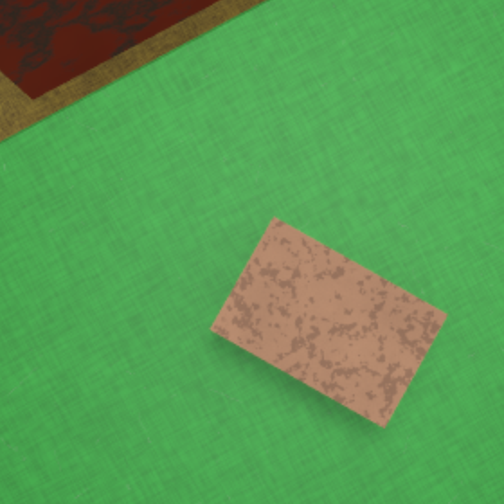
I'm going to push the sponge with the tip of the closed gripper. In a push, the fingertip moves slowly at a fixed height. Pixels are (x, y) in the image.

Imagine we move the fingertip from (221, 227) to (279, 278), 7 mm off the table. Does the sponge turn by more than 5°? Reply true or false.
false
